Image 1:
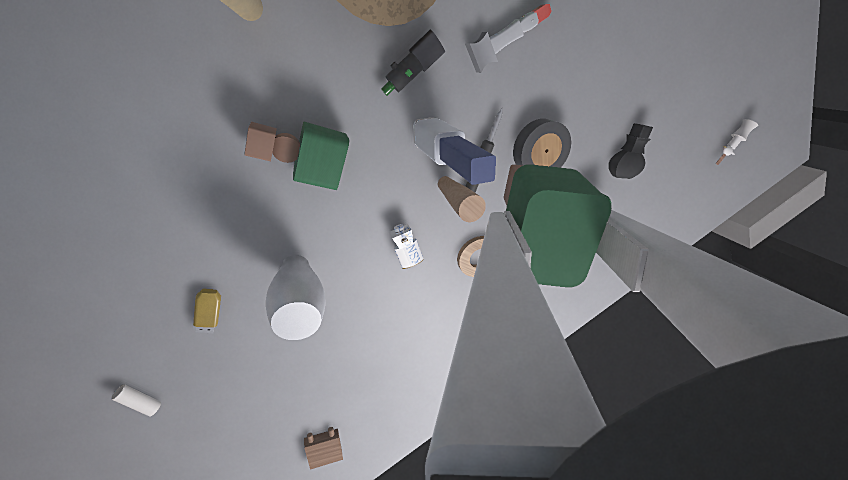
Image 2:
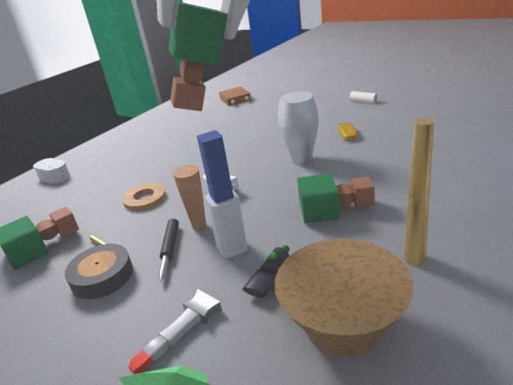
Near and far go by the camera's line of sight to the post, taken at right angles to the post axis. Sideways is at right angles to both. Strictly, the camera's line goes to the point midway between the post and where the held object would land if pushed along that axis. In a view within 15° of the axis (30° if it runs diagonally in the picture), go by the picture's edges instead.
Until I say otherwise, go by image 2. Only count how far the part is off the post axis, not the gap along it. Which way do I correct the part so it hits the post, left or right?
right

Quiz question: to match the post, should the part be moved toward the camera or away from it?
Away from it

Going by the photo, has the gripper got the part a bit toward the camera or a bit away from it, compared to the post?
A bit toward the camera, 1.6 mm.

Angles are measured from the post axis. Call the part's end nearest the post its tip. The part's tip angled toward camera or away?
toward

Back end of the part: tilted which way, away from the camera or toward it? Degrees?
Away from the camera, 3.5°

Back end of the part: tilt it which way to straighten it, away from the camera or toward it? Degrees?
Toward the camera, 3.5°

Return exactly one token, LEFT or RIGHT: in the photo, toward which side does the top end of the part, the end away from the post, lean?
RIGHT

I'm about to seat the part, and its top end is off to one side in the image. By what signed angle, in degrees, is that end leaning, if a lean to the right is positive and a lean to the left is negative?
20.6°
